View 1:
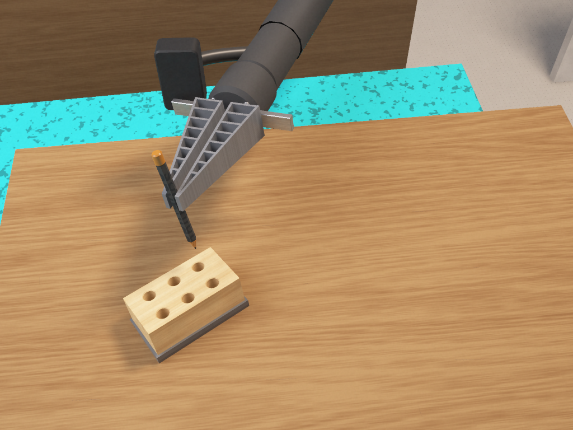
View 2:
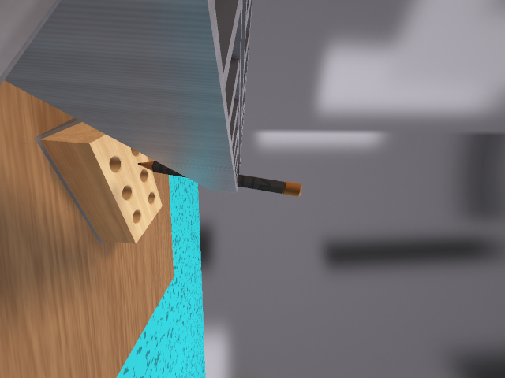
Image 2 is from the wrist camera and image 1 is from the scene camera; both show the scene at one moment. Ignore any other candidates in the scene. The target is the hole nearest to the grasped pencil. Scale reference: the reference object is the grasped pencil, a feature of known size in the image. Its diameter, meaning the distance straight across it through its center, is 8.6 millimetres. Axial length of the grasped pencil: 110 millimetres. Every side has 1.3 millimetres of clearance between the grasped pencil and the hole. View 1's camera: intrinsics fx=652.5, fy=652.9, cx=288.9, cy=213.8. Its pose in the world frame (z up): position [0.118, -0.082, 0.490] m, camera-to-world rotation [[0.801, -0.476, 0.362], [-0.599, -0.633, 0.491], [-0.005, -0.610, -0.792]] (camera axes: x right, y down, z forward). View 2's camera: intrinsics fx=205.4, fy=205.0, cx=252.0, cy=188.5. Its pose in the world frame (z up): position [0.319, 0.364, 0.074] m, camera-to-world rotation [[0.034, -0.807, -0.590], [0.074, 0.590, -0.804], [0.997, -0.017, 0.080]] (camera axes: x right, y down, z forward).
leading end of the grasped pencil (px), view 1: (195, 248)
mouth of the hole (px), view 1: (198, 266)
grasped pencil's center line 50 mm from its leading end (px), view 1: (179, 208)
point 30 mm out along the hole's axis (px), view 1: (191, 244)
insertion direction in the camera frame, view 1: [0.11, 0.71, 0.70]
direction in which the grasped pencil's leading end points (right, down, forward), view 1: [0.19, 0.72, 0.67]
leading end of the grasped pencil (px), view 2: (138, 163)
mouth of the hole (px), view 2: (116, 164)
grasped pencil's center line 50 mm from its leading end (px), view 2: (209, 175)
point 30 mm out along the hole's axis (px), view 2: (157, 167)
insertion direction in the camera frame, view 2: [-0.99, -0.08, 0.06]
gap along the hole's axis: 18.9 mm
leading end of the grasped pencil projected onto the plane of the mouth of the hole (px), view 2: (111, 161)
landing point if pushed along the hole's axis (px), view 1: (200, 262)
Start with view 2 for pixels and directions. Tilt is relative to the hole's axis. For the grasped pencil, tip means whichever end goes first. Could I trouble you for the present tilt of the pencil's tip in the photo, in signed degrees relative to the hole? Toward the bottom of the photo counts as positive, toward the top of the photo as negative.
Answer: -5°
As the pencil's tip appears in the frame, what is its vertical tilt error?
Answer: Tip tilted up
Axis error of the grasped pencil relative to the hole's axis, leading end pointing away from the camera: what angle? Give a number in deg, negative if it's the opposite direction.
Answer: 2
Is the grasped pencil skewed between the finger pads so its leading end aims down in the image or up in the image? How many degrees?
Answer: up, 5°
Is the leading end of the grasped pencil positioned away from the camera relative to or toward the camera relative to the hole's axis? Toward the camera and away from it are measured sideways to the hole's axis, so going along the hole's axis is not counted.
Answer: toward
